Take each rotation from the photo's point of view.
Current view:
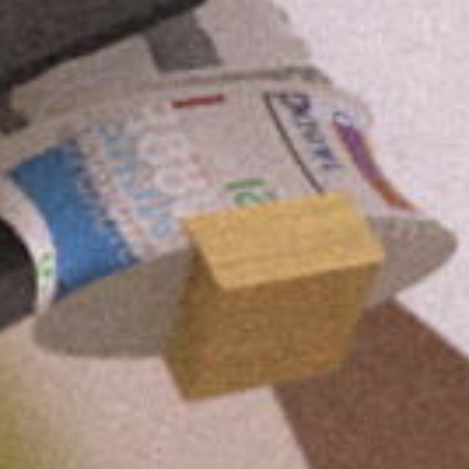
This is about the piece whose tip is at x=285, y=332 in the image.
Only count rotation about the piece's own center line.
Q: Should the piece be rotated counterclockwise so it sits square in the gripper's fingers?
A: yes

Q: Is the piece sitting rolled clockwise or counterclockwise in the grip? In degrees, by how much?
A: clockwise, 20°
